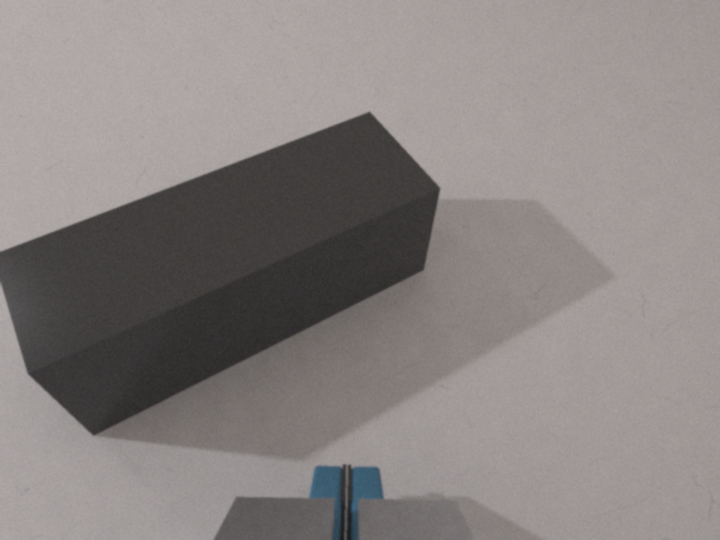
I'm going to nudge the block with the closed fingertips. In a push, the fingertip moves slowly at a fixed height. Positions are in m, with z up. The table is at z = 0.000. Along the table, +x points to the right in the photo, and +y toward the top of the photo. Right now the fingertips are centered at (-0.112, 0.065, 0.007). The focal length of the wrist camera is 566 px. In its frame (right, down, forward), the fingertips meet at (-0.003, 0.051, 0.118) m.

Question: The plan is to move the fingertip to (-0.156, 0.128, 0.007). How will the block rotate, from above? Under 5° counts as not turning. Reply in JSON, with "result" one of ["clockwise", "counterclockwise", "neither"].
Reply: {"result": "clockwise"}

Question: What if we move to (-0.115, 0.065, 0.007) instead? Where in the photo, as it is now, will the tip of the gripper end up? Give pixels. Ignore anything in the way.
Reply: (332, 514)
